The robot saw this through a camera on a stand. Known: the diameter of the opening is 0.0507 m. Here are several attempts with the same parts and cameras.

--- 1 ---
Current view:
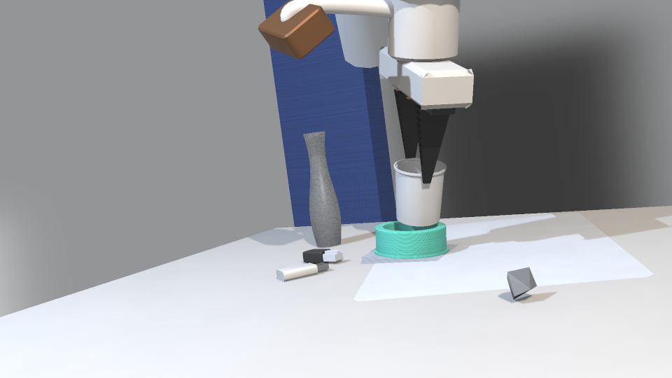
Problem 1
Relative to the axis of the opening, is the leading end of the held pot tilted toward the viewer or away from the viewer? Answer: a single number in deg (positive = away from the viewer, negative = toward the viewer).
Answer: 13
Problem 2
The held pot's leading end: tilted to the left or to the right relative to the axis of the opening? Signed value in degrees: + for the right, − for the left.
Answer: -4
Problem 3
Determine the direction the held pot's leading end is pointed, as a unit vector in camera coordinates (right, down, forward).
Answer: [0.01, 0.94, 0.34]

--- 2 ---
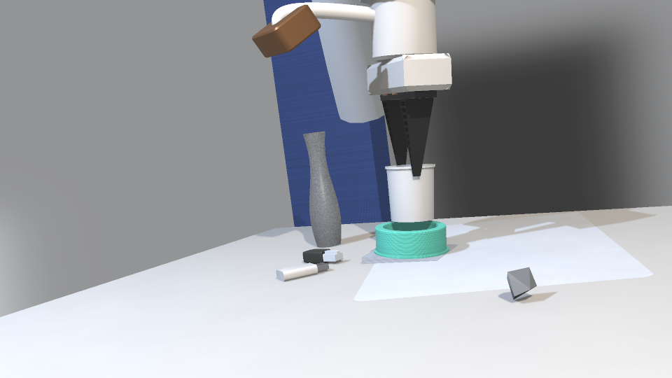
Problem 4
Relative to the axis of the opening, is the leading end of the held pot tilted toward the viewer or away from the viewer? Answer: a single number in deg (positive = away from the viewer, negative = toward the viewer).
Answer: -3
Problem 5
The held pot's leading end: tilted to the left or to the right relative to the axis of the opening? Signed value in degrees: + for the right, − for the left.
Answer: 1
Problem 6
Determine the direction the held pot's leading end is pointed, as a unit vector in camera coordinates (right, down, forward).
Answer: [0.05, 1.00, 0.07]

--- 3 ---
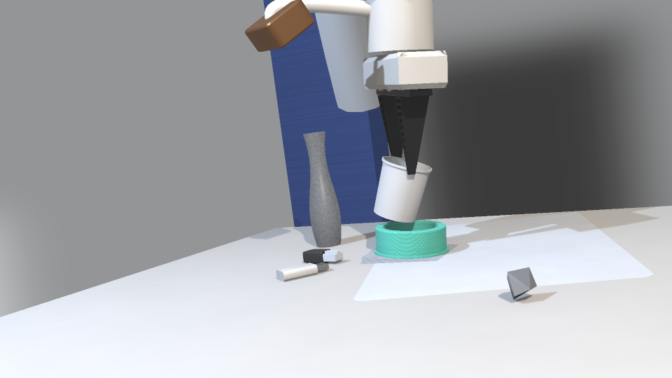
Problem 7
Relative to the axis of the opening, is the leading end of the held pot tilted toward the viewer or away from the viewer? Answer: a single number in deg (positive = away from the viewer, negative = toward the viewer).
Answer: 5
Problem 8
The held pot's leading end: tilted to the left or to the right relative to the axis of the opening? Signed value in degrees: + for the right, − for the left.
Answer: -15
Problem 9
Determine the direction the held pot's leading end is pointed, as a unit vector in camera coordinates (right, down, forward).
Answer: [-0.21, 0.95, 0.23]

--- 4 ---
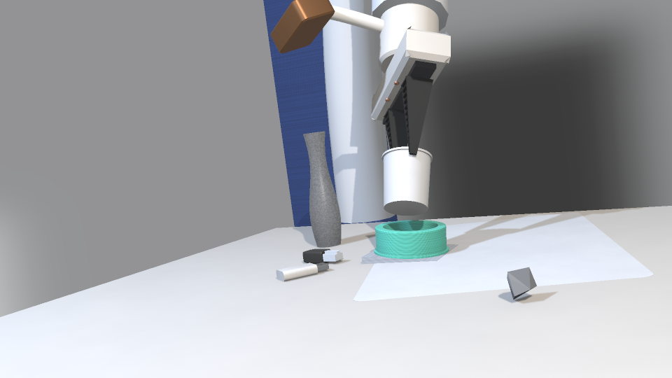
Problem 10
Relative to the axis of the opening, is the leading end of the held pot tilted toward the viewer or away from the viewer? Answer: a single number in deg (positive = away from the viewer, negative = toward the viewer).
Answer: -29
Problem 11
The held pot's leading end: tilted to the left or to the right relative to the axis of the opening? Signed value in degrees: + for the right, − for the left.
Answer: -3
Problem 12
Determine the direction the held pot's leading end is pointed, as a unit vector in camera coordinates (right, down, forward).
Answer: [-0.06, 0.93, -0.37]

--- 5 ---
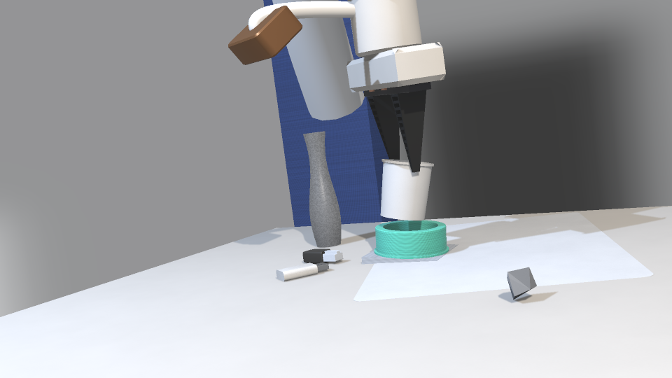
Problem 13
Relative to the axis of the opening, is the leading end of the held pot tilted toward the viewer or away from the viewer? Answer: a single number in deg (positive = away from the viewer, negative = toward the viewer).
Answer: -3
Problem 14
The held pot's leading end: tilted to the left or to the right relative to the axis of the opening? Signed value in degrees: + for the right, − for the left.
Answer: -8
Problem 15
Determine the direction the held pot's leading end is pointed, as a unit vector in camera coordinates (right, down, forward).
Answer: [-0.09, 0.99, 0.08]

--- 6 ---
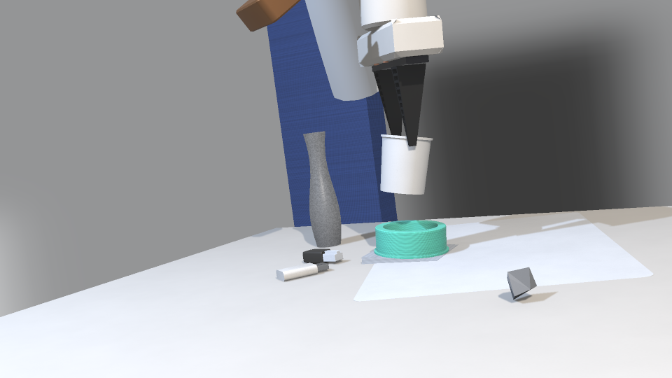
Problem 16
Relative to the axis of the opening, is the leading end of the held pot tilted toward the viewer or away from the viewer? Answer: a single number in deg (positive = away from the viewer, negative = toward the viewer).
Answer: -2
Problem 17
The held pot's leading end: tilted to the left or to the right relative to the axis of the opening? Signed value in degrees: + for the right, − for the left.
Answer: -7
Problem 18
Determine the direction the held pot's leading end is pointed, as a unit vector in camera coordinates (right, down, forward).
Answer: [-0.07, 0.99, 0.09]

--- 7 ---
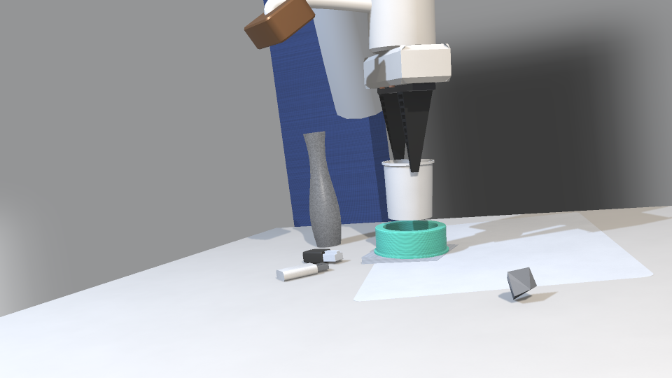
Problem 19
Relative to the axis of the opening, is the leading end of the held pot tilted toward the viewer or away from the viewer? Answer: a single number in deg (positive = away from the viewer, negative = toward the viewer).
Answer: 0
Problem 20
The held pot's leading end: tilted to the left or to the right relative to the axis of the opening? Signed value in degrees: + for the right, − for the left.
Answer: 0
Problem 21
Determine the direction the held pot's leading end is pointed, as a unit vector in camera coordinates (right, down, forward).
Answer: [0.05, 0.99, 0.12]

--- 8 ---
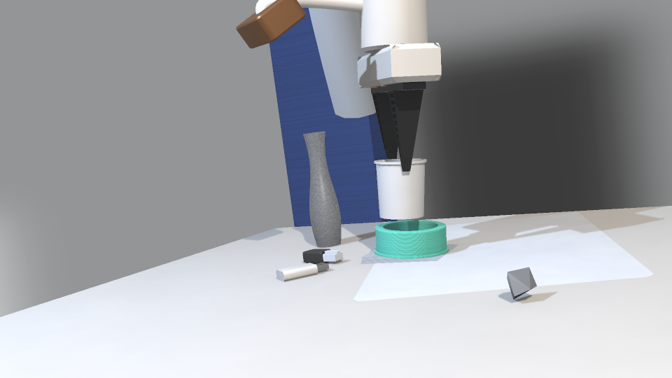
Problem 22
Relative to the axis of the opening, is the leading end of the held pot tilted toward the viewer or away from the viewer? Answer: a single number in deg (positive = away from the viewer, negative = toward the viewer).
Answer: -1
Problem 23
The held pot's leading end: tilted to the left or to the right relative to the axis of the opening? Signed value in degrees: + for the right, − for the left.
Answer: -1
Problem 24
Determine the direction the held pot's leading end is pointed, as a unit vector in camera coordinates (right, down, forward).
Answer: [0.04, 0.99, 0.10]
